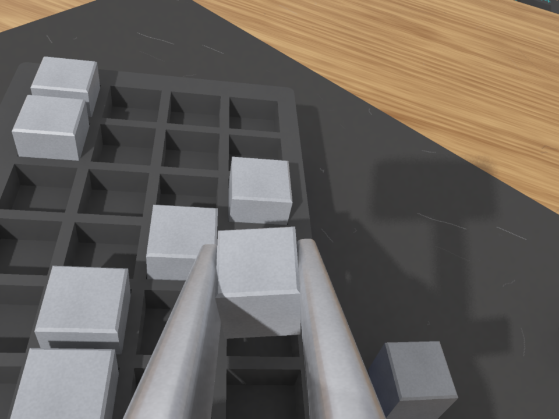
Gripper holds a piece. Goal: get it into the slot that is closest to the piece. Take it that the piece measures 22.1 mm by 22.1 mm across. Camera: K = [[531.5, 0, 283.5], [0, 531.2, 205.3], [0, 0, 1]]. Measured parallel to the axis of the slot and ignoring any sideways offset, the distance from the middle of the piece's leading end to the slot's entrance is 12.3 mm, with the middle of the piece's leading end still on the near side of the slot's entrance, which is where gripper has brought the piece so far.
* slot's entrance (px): [262, 323]
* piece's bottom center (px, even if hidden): [262, 304]
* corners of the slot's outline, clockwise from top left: [227, 292], [294, 294], [299, 357], [226, 356]
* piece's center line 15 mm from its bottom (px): [259, 278]
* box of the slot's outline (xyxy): [226, 292, 299, 357]
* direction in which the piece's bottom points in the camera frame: [0.03, 0.65, 0.76]
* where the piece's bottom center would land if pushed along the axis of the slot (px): [257, 324]

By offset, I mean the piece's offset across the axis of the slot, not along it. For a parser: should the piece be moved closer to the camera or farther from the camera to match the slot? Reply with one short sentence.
It should be moved farther from the camera.

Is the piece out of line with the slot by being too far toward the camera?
Yes

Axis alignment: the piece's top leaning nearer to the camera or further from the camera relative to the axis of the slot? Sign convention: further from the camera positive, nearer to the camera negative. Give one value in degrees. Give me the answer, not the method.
-4

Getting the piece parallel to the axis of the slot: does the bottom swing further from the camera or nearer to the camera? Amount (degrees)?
4° nearer

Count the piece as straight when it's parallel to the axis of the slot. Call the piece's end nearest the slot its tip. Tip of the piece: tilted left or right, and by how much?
Right by 10°

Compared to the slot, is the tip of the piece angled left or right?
Right.
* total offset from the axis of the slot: 0.17 cm
